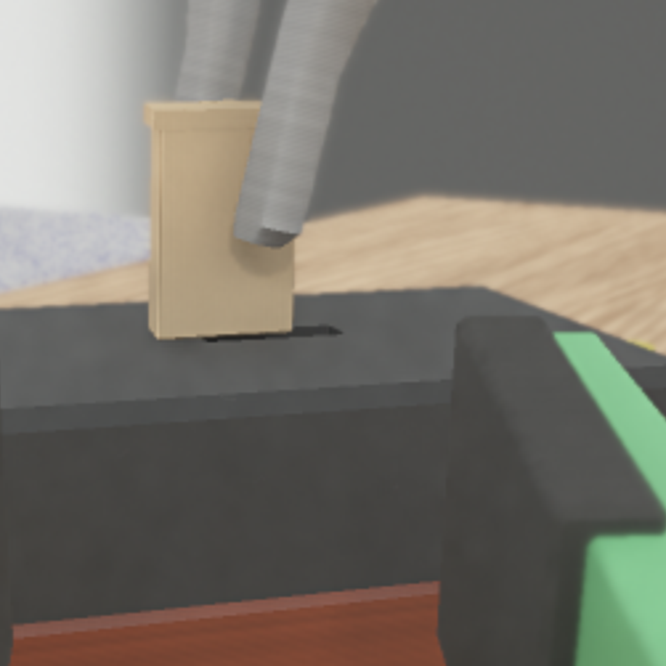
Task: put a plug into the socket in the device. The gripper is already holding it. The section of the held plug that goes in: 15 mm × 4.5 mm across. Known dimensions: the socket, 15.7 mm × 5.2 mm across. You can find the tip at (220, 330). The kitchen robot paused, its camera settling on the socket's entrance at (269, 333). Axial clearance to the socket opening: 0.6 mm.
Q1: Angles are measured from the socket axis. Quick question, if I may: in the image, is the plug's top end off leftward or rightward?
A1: It is off 2° rightward.
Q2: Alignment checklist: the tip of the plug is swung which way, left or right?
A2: left
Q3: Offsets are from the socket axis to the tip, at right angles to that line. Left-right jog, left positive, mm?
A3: -5.3 mm
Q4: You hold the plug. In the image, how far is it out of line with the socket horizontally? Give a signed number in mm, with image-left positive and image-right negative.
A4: +5.3 mm
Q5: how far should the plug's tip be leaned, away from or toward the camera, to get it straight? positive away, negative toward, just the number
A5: -6°
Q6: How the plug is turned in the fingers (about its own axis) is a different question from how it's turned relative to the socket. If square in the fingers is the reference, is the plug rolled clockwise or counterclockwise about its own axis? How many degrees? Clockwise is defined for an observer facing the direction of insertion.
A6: 19° clockwise
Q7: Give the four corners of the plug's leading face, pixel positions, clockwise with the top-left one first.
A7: (147, 328), (279, 320), (293, 332), (157, 341)
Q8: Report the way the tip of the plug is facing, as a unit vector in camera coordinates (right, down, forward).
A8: [-0.02, 0.97, 0.24]
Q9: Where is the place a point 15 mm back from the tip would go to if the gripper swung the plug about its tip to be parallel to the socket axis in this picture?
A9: (220, 191)
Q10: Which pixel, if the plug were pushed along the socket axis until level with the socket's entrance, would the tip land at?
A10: (220, 335)
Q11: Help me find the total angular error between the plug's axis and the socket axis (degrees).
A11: 6
